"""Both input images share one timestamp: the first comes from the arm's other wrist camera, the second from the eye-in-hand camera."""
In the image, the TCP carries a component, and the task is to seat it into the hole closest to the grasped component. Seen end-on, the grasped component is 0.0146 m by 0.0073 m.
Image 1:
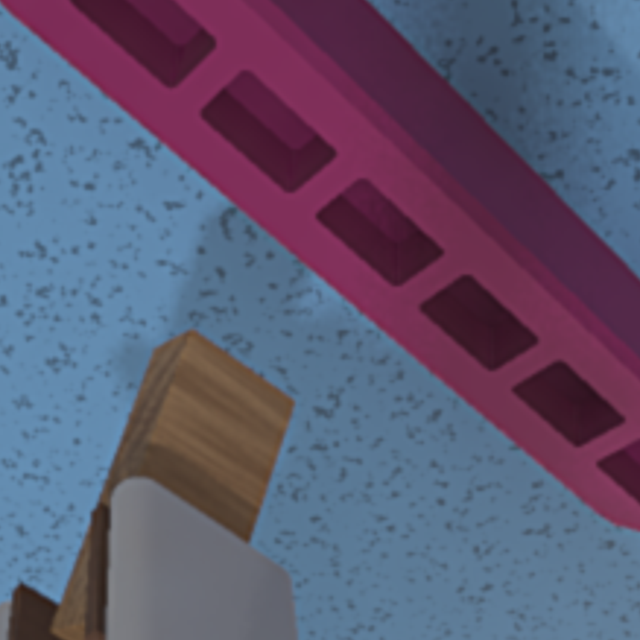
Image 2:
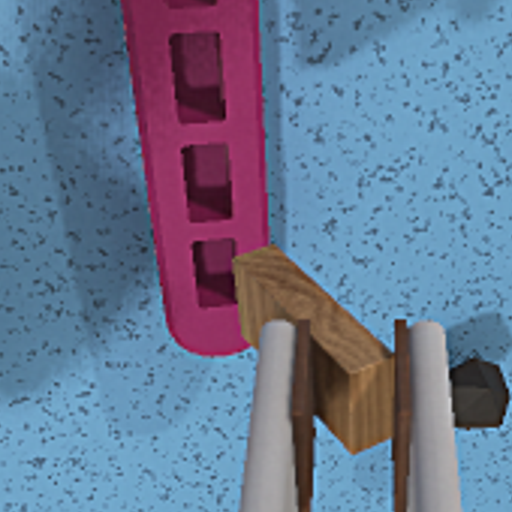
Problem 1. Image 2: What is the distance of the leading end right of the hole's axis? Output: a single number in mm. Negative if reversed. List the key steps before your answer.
Leading end at [257, 290], hole at [208, 183]
Gap along the axis ≈ 37.7 mm
Pushed straight in, it lands at [225, 175]
Its miss has a component of 18.8 px right
Scale that way ≈ 5.44 px/mm
Offset = 18.8 / 5.44 = 3.5 mm
=> 3.5

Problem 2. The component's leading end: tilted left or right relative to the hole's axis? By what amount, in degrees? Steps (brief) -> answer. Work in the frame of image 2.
Leading end at [257, 290]
30 mm back along its center line: [359, 393]
If it were straight, that would be at [292, 416]
The difference has a component of 71.5 px right
At about 7.37 px/mm, that's 71.5 / 7.37 = 9.7 mm
Its tail end leans asin(9.7 / 30) = 19° that way, so its leading end points left
=> left, 19°
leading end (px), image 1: [225, 374]
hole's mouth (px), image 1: [268, 134]
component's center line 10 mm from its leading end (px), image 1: [197, 455]
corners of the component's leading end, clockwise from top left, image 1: [152, 347], [192, 327], [297, 401], [255, 417]
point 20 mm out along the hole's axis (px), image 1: [252, 241]
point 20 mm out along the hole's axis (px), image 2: [222, 241]
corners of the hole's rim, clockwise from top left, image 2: [180, 146], [228, 142], [234, 219], [189, 223]
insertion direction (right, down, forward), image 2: [-0.24, -0.66, 0.71]
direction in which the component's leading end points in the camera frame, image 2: [-0.54, -0.56, 0.63]
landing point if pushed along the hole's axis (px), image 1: [258, 158]

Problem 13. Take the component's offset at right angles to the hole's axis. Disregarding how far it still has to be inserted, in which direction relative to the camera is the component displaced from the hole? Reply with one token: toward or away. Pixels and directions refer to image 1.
away

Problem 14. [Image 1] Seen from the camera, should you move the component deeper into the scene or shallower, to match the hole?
Shallower
